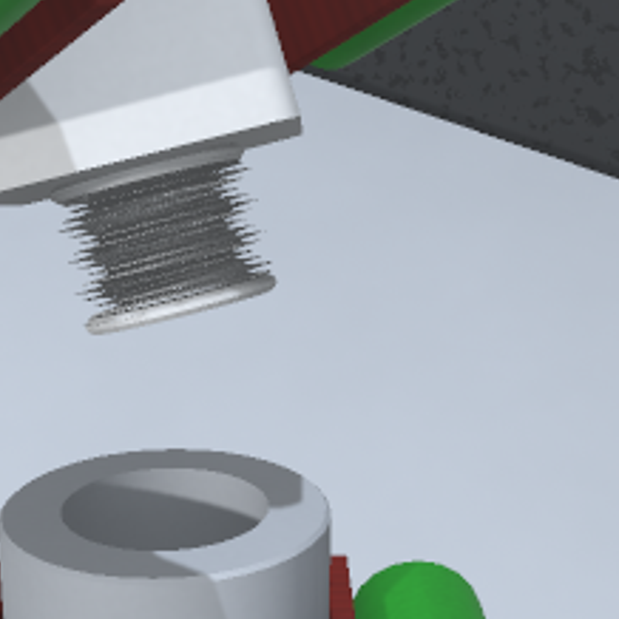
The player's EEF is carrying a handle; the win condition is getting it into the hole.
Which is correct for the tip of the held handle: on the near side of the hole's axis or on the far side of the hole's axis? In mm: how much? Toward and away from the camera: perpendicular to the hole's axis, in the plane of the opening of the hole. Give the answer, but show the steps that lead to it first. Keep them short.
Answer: Tip at [183, 311], hole at [165, 506]
Gap along the axis ≈ 17.6 mm
Pushed straight in, it lands at [188, 516]
Its miss has a component of 10.6 px to the near side
Scale that way ≈ 4.79 px/mm
Offset = 10.6 / 4.79 = 2.2 mm
Answer: Near side, 2.2 mm
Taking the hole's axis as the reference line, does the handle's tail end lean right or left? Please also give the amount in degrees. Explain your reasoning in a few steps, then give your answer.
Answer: Tip at [183, 311]
20 mm back along its center line: [117, 58]
If it were straight, that would be at [177, 49]
The difference has a component of 61.4 px left
At about 13.39 px/mm, that's 61.4 / 13.39 = 4.6 mm
Its tail end leans asin(4.6 / 20) = 13° that way, so its tip points right
Answer: Left, 13°
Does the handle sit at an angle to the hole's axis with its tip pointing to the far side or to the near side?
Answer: Near side
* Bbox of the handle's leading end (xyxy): [93, 288, 272, 335]
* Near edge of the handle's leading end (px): [179, 317]
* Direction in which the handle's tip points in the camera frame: [0.24, 0.96, 0.14]
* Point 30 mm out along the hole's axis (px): [155, 148]
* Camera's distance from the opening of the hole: 11.6 cm
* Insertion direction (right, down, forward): [-0.01, 0.94, 0.33]
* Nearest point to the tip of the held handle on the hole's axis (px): [159, 304]
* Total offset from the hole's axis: 2.9 mm
